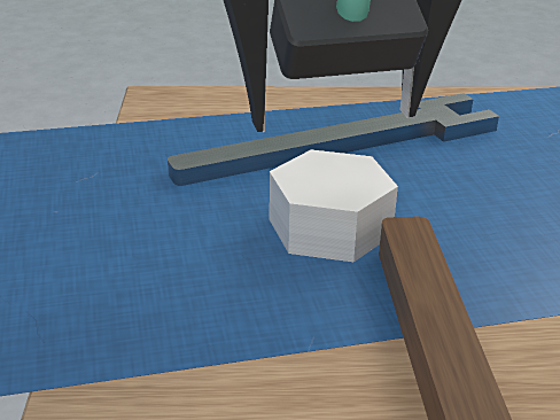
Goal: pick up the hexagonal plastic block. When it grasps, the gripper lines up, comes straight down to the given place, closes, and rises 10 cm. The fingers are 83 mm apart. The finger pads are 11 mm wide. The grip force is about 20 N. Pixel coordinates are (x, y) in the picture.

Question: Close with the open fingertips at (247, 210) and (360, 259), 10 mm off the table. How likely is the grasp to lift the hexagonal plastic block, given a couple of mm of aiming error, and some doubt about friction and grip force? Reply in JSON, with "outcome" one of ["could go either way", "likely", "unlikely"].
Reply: {"outcome": "could go either way"}
